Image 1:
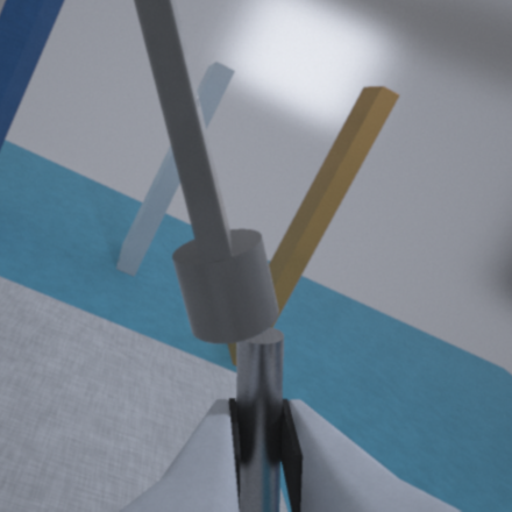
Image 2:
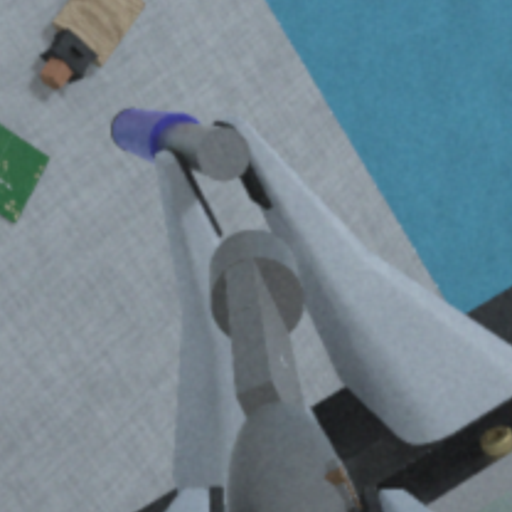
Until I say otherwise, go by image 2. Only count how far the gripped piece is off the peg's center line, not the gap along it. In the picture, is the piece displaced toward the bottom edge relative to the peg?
Yes
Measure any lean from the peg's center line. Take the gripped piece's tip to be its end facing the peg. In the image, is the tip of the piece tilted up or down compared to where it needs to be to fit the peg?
up
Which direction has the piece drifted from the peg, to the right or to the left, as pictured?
It has drifted to the right.
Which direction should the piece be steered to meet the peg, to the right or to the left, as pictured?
It should be steered to the left.
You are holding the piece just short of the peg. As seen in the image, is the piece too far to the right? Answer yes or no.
Yes
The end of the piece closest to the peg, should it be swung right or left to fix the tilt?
It should be swung left.
